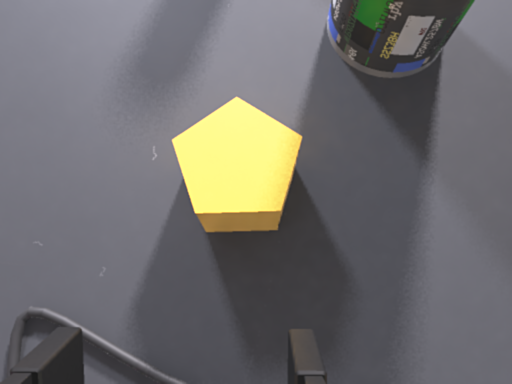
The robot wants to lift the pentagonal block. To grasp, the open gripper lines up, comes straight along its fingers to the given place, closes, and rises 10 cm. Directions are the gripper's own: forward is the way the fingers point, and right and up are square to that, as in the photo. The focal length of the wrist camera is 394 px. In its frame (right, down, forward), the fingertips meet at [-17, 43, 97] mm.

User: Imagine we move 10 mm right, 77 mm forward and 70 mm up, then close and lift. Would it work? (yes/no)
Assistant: no

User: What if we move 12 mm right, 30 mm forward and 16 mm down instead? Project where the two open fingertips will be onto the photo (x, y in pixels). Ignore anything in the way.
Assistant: [165, 361] and [318, 362]

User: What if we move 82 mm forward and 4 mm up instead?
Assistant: [164, 257] and [274, 257]

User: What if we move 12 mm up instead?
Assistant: [82, 319] and [288, 321]
